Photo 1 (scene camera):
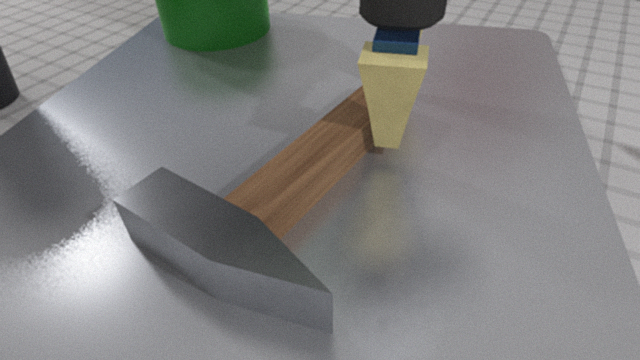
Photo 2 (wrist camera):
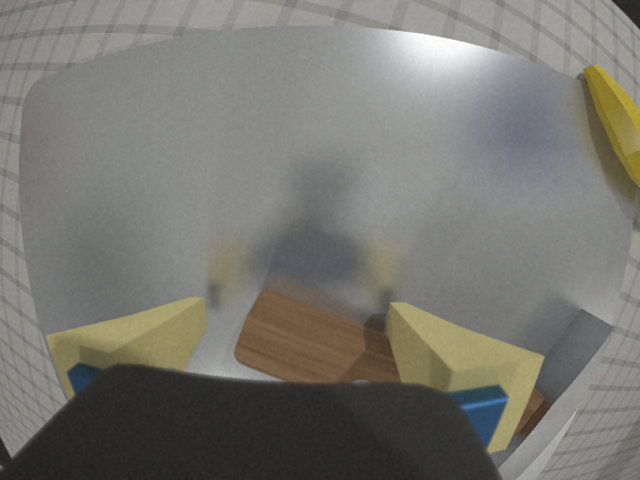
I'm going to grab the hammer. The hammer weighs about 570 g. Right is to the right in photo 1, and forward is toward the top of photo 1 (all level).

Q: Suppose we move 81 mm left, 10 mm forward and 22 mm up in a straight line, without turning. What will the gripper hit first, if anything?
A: The hammer
